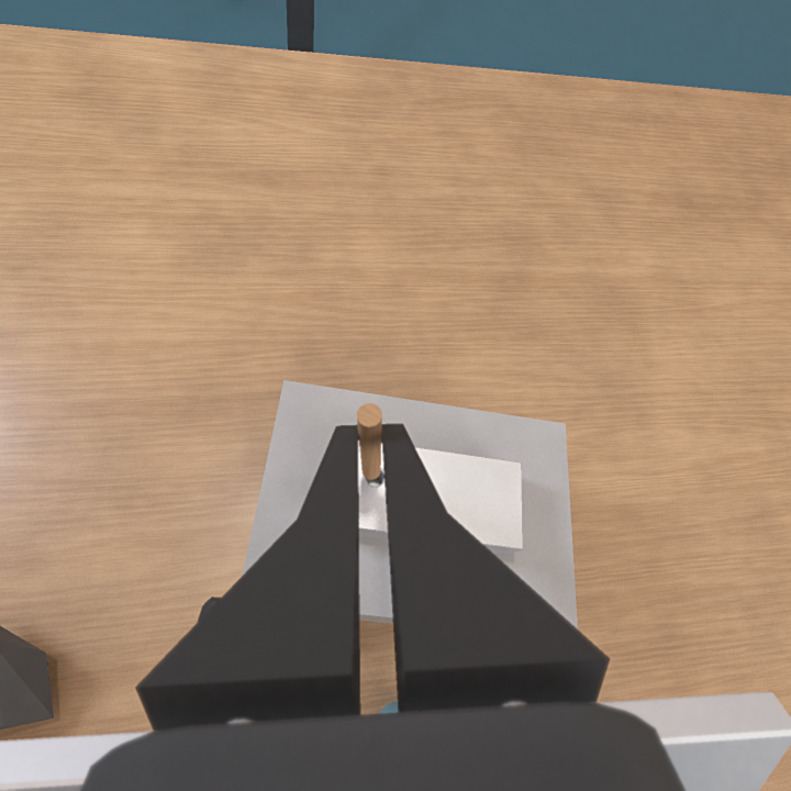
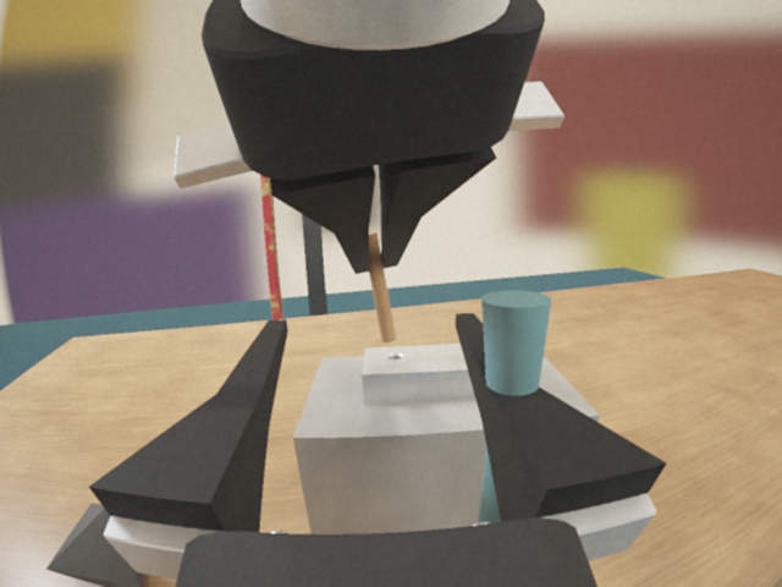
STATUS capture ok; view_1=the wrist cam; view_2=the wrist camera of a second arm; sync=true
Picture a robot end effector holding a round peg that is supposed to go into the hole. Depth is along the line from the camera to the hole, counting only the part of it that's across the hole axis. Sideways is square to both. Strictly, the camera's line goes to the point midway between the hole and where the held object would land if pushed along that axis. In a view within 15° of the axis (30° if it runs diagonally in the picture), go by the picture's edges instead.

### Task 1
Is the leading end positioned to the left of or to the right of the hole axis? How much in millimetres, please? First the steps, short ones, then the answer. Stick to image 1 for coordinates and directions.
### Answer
Leading end at (371, 470), hole at (375, 476)
Gap along the axis ≈ 8.8 mm
Pushed straight in, it lands at (368, 476)
Its miss has a component of 6.0 px to the left
Scale that way ≈ 2.64 px/mm
Offset = 6.0 / 2.64 = 2.3 mm
Answer: left, 2.3 mm

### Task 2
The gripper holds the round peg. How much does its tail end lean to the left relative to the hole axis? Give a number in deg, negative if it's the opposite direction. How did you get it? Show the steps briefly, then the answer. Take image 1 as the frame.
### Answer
Leading end at (371, 470)
50 mm back along its center line: (369, 416)
If it were straight, that would be at (392, 417)
The difference has a component of 21.6 px to the left
At about 3.64 px/mm, that's 21.6 / 3.64 = 5.9 mm
Its tail end leans asin(5.9 / 50) = 7° that way, so its leading end points to the right
Answer: +7
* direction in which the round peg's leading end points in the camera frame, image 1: [-0.03, 0.42, 0.90]
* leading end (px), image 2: (389, 340)
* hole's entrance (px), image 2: (395, 356)
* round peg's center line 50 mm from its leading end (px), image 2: (370, 236)
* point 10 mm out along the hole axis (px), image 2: (394, 337)
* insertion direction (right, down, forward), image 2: [0.04, 0.97, 0.22]
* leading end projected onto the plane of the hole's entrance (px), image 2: (389, 357)
